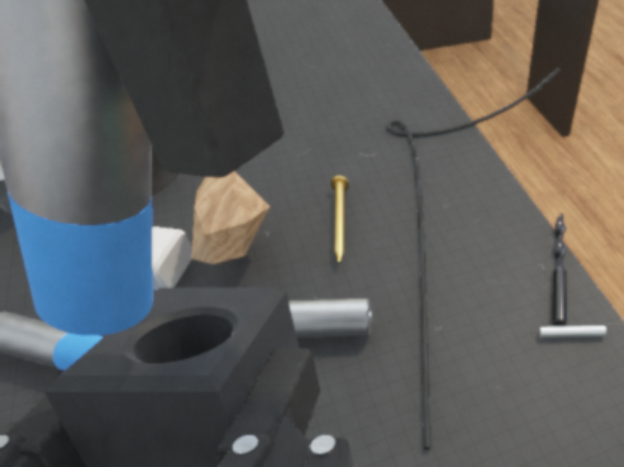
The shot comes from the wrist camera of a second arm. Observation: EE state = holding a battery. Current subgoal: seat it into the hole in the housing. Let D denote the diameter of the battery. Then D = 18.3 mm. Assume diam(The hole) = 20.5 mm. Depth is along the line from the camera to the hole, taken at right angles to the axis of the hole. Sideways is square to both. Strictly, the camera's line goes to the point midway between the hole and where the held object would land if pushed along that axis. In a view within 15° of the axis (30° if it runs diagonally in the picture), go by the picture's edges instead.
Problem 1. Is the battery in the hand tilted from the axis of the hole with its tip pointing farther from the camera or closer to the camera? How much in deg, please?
25 degrees farther
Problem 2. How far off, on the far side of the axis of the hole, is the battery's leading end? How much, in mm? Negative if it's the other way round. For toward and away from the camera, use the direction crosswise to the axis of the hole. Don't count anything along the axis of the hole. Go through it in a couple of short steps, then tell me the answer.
Tip at (97, 300), hole at (183, 332)
Gap along the axis ≈ 15.2 mm
Pushed straight in, it lands at (125, 363)
Its miss has a component of 12.1 px closer to the camera
Scale that way ≈ 2.23 px/mm
Offset = 12.1 / 2.23 = 5.4 mm
=> -5.4
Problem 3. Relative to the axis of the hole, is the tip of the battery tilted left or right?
Left
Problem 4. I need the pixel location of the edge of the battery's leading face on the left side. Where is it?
(35, 309)
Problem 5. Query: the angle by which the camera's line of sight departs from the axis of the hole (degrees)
62
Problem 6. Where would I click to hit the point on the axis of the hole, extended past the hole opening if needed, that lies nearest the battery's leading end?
(161, 273)
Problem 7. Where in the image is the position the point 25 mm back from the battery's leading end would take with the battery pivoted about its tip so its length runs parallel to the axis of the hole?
(39, 170)
